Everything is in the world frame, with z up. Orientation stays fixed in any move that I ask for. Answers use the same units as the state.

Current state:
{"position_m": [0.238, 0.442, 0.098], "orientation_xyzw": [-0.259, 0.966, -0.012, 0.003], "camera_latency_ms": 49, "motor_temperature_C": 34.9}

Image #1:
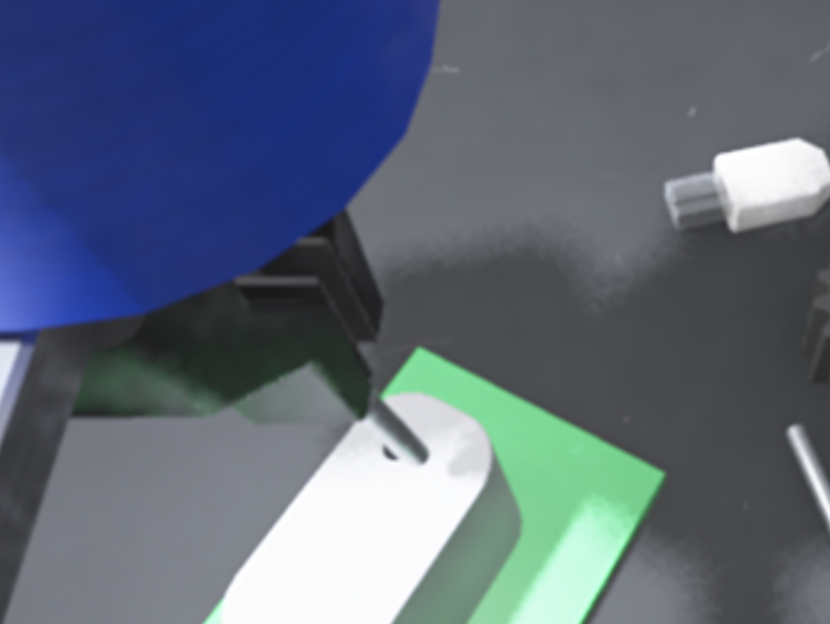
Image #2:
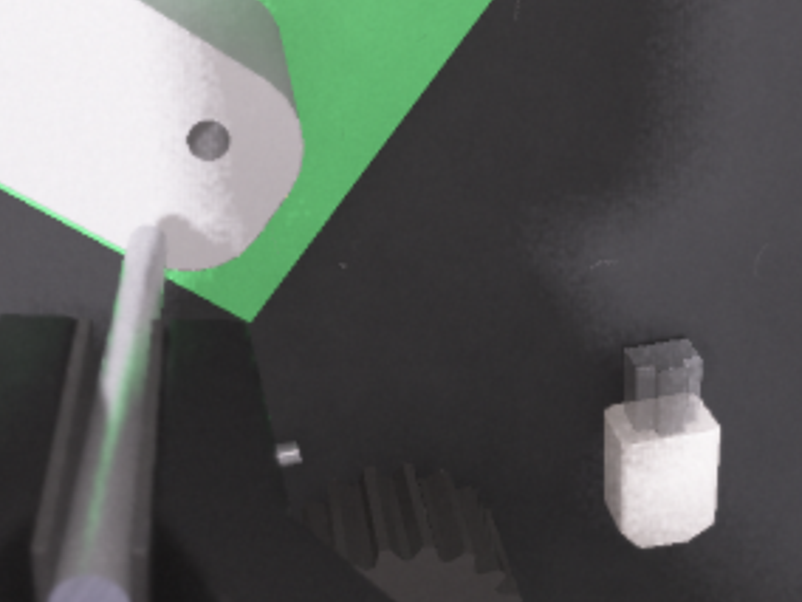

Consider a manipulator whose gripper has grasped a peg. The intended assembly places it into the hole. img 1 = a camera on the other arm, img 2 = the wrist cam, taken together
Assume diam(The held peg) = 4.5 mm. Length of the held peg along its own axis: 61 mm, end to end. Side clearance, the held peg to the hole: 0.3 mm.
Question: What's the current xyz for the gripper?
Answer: [0.238, 0.442, 0.098]

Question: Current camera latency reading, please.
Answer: 49 ms

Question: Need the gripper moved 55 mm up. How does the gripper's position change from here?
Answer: [0.000, 0.000, 0.055]
